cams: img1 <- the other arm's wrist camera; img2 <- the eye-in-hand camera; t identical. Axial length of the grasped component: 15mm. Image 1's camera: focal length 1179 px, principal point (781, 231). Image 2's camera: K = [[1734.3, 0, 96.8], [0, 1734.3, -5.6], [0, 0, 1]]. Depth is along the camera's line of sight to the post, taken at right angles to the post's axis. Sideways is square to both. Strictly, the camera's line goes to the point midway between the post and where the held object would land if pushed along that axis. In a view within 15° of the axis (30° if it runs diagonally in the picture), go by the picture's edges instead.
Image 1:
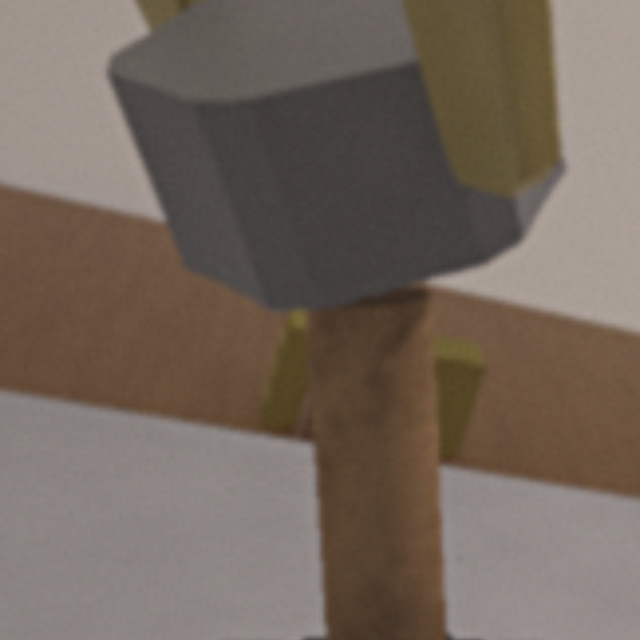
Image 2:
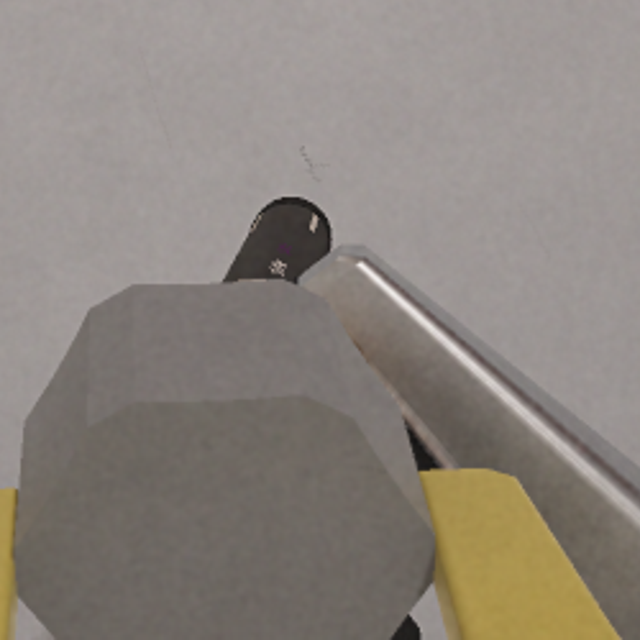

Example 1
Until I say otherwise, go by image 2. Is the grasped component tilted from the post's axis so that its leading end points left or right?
left

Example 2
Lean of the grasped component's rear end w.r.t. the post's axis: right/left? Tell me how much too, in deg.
right, 15°

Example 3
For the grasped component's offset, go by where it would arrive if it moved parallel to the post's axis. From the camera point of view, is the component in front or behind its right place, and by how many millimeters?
In front, 1.4 mm

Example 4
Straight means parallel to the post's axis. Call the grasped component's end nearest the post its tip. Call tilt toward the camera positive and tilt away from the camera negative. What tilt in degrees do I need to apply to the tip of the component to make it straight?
-15°
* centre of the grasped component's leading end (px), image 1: (383, 210)
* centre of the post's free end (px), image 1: (369, 295)
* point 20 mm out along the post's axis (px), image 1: (354, 23)
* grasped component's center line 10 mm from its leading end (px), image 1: (346, 86)
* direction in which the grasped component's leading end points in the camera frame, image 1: [0.09, 0.86, 0.49]
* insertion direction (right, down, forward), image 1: [0.00, 0.99, 0.15]
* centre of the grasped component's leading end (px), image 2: (212, 432)
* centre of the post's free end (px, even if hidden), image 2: (217, 429)
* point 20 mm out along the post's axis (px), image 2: (186, 508)
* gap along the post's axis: 6.3 mm
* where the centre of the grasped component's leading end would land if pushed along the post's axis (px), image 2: (220, 411)
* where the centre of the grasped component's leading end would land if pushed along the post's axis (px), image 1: (387, 292)

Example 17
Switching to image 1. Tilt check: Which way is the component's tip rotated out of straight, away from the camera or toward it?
The tip is rotated 18° away from the camera.

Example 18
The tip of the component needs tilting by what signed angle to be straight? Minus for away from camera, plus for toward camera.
+18°
